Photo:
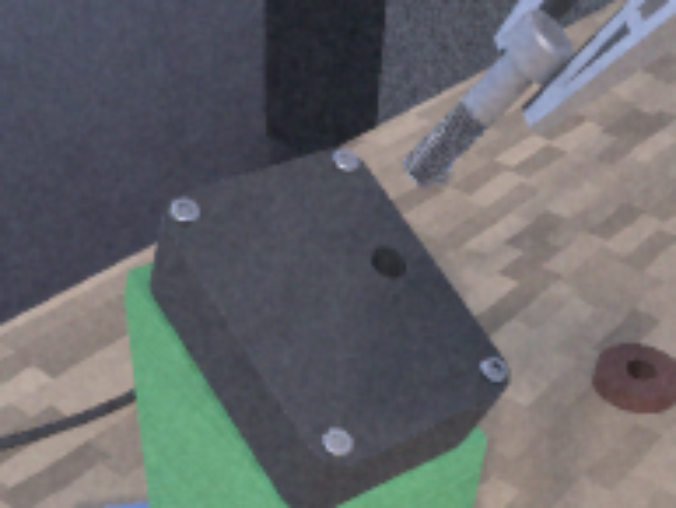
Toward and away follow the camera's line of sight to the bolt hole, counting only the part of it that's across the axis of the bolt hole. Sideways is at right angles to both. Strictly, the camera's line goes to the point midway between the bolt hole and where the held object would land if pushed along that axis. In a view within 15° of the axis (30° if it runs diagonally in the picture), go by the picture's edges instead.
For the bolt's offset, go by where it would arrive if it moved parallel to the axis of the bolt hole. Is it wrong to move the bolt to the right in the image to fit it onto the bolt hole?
No
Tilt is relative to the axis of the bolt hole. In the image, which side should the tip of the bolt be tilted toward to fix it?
Right
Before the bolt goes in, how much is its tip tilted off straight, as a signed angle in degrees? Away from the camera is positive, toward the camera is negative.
-14°
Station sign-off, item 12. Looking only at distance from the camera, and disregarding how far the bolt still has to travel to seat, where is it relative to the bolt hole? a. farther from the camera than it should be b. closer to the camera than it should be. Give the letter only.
a
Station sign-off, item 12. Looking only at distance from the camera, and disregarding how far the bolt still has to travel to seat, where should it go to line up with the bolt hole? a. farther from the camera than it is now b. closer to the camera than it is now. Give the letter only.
b
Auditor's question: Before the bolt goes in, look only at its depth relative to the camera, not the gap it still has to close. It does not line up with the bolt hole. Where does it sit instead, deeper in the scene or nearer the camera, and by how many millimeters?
Deeper in the scene, 1.8 mm
